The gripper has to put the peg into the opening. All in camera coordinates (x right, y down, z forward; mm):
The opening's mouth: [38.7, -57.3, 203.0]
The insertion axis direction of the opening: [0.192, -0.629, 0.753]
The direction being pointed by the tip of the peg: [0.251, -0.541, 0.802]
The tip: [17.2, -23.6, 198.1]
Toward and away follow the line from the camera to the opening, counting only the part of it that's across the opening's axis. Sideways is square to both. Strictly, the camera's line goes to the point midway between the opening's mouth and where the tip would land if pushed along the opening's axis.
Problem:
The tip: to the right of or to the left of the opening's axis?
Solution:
left
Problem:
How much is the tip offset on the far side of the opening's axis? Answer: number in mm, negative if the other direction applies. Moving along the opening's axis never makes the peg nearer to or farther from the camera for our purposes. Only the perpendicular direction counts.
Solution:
23.8
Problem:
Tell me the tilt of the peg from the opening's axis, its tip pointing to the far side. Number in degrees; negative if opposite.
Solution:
5
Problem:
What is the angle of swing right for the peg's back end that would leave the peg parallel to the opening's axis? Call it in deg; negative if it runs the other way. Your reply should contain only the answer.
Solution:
4
